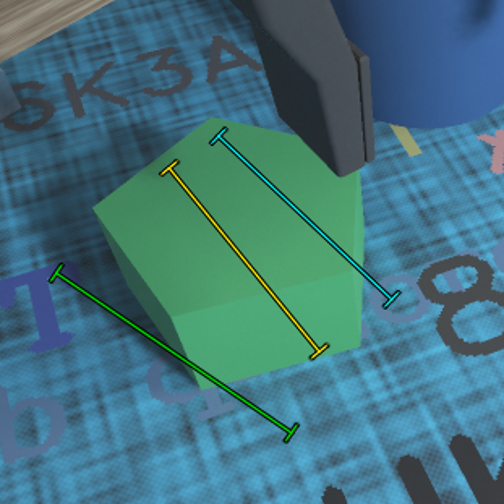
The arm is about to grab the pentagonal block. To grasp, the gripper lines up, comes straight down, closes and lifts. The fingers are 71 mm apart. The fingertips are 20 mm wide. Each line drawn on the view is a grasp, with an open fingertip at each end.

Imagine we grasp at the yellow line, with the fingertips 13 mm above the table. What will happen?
It's held firmly, and lifts cleanly.
